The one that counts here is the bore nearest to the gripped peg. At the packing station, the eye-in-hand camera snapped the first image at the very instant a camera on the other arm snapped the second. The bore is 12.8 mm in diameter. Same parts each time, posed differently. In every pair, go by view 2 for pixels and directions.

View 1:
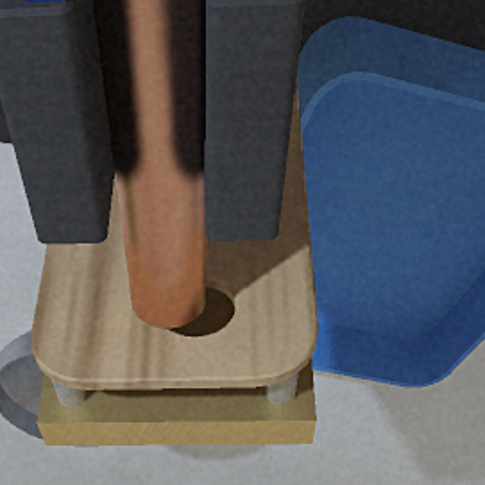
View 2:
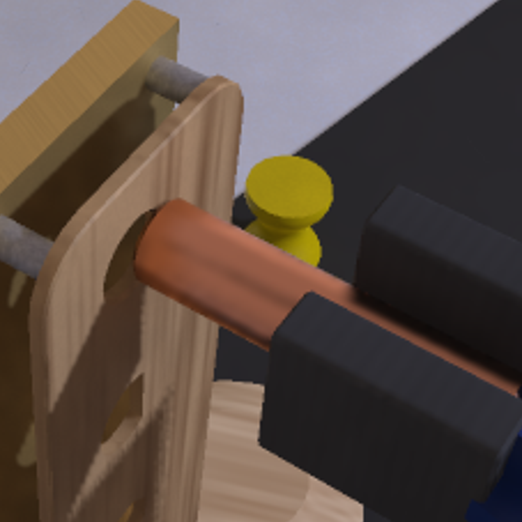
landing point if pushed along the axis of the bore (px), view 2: (153, 236)

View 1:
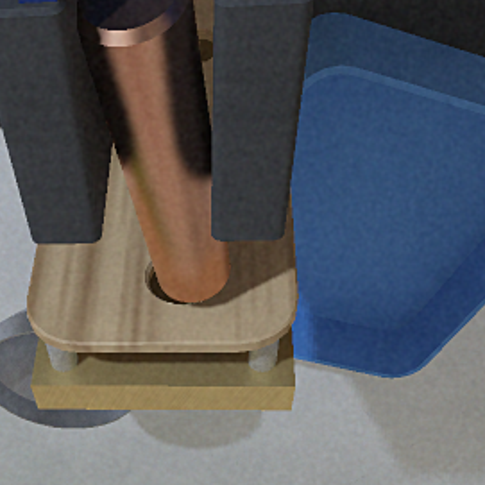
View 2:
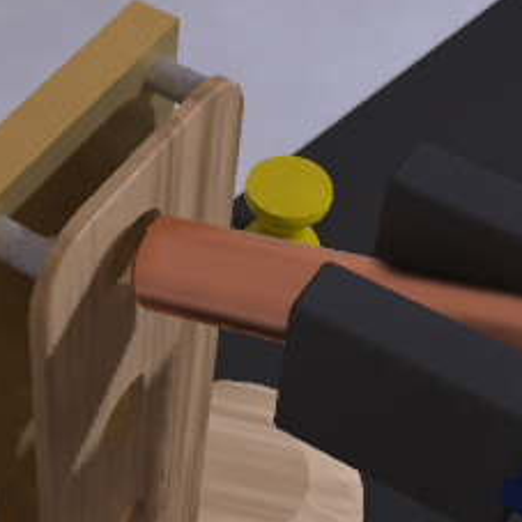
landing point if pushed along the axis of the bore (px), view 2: (126, 248)

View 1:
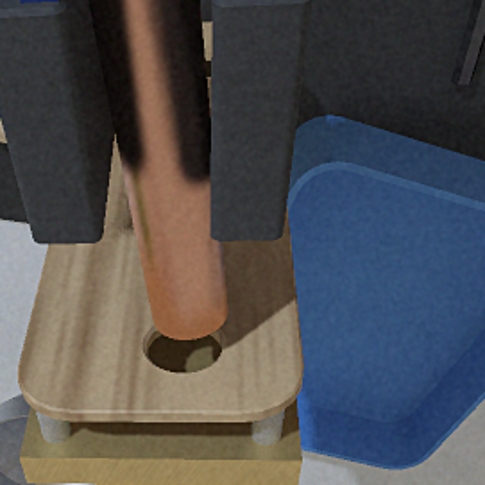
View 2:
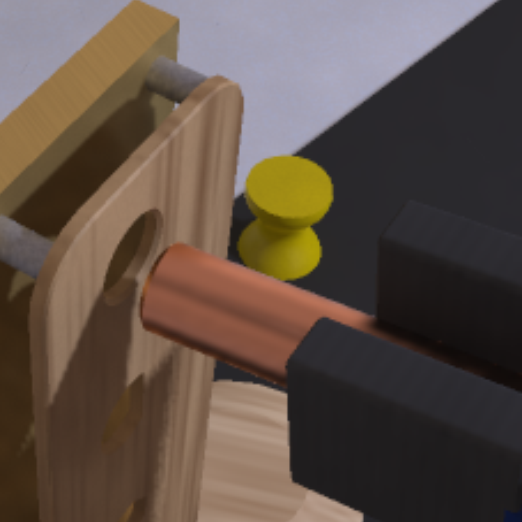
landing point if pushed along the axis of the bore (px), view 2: (128, 268)

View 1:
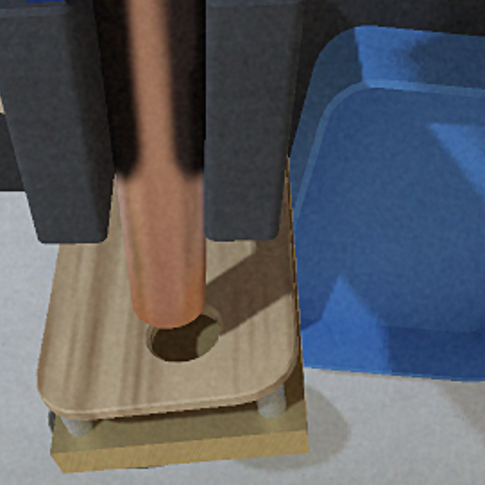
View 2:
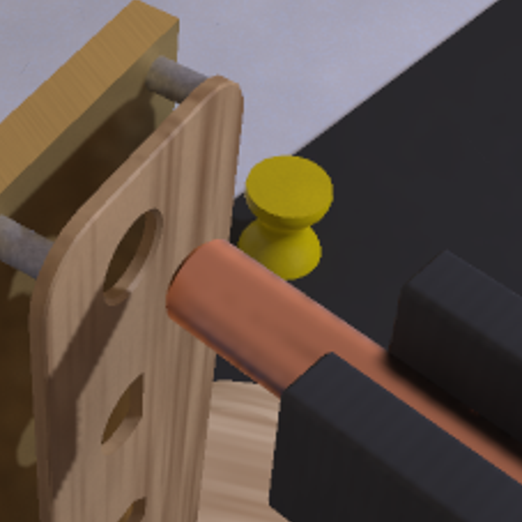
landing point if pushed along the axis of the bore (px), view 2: (136, 246)

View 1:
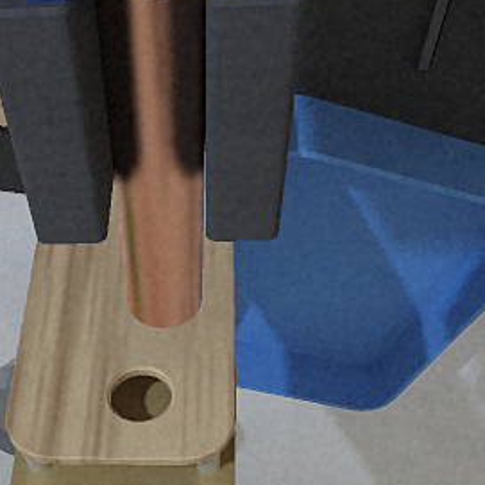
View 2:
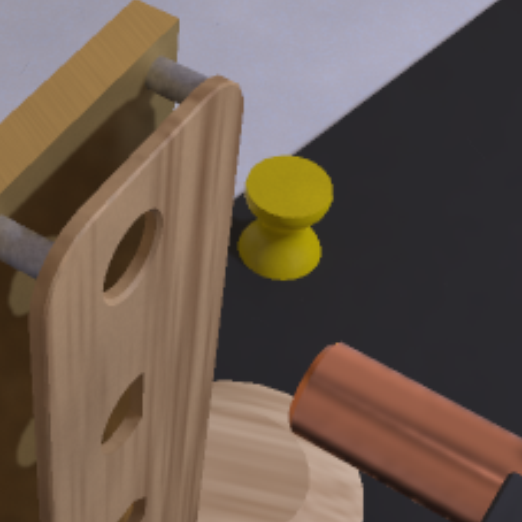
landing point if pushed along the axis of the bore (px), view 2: (105, 275)
